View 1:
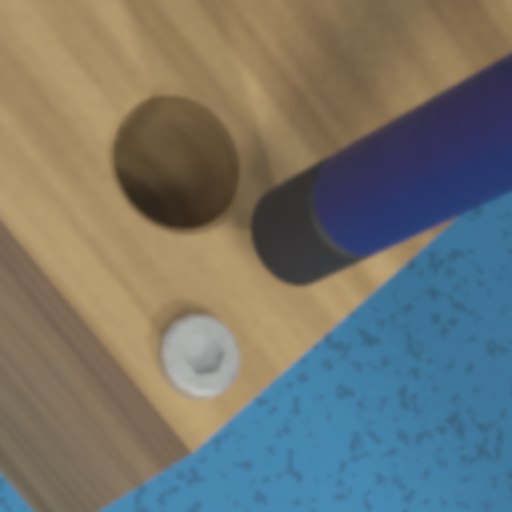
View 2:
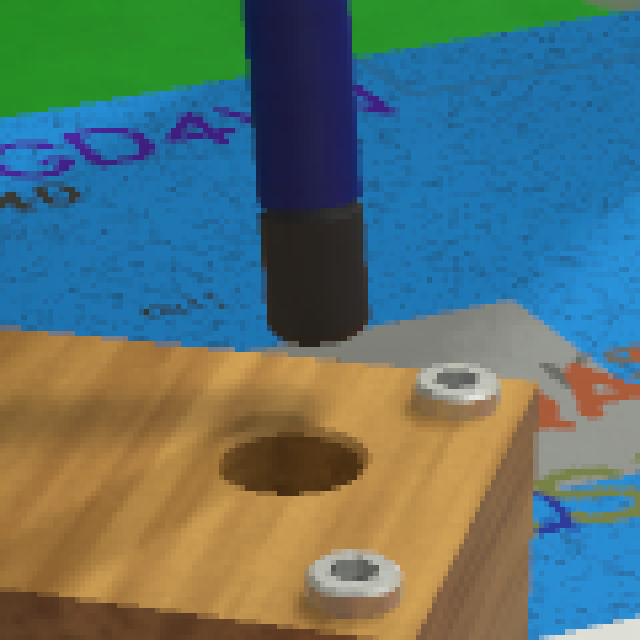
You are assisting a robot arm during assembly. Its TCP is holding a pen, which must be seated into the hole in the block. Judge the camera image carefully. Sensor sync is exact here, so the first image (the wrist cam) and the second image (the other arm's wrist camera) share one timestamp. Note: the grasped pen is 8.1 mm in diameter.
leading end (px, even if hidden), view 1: [288, 238]
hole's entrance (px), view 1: [179, 159]
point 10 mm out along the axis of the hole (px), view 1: [218, 117]
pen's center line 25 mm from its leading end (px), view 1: [464, 148]
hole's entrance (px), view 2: [289, 459]
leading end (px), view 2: [319, 334]
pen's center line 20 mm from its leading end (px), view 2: [301, 82]
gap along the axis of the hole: 6 mm
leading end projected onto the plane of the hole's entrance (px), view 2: [318, 402]
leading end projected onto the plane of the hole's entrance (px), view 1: [263, 259]
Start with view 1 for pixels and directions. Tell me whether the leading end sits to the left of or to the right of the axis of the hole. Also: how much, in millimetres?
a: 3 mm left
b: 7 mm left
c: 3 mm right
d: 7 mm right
d
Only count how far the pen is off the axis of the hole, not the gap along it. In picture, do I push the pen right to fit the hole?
No
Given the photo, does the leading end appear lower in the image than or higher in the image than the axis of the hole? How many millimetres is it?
lower, 7 mm
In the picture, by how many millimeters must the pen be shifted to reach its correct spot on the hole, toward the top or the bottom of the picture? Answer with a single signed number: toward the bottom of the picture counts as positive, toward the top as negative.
-7 mm
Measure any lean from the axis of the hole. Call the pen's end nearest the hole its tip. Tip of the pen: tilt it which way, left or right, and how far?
9.2° to the right
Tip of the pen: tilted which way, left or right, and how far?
9.2° to the left
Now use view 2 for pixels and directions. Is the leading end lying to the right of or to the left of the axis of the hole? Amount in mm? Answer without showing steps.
right, 2 mm
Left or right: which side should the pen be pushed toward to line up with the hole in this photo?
left
